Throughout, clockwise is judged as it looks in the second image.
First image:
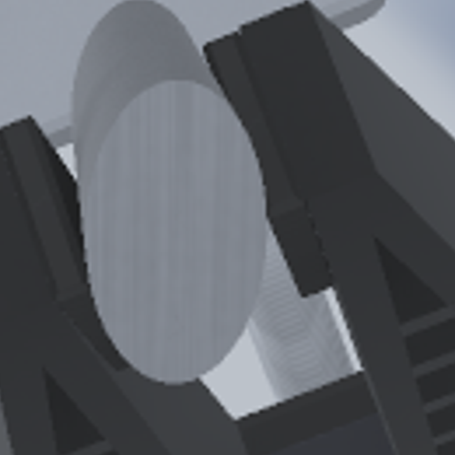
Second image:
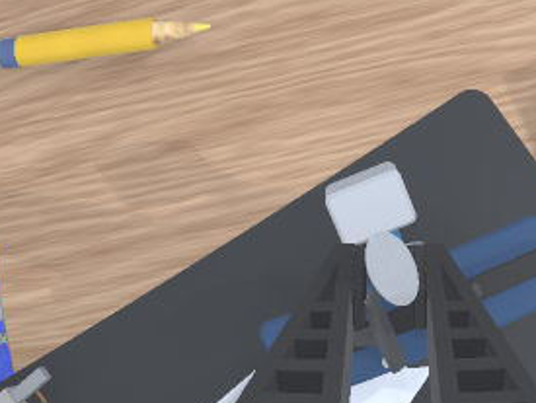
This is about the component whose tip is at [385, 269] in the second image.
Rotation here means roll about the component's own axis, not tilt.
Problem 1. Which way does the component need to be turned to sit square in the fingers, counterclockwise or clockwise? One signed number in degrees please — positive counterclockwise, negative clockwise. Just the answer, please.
-22
